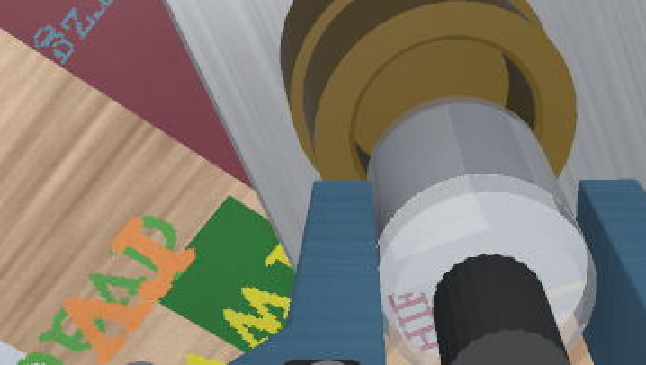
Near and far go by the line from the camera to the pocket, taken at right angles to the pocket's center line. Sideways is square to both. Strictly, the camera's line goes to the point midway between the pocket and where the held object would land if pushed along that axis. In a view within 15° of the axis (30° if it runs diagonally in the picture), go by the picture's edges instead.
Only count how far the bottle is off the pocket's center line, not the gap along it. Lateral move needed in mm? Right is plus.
2.2 mm

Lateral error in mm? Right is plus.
-2.2 mm

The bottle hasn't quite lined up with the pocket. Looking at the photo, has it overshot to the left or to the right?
It has overshot to the left.

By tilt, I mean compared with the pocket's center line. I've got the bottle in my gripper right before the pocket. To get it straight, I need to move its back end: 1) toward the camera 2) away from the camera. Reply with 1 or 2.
2

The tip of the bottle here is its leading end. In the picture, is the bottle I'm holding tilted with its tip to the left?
No

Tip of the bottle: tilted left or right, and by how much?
Right by 8°
